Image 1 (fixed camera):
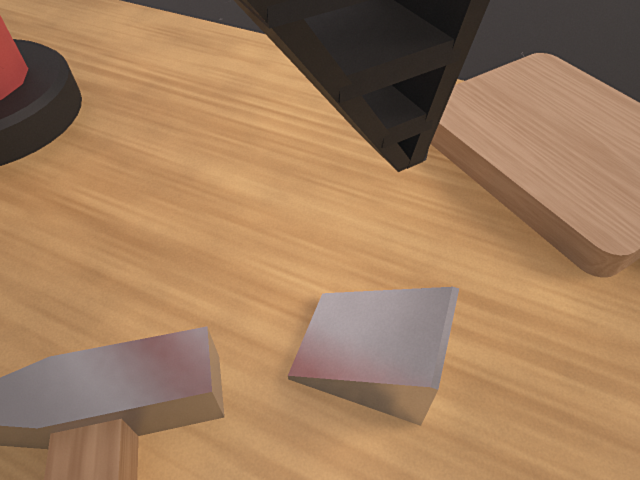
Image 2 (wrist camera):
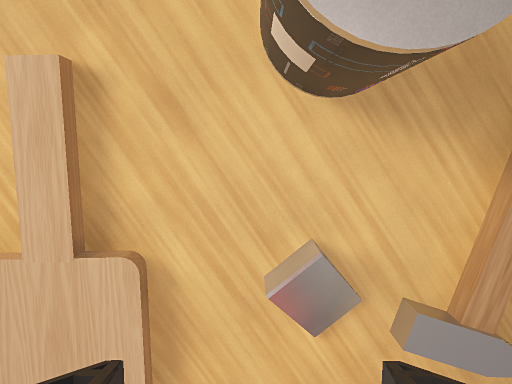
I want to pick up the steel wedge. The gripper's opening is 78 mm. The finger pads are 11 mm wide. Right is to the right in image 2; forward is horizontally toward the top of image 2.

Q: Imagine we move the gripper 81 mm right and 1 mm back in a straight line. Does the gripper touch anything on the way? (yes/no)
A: no
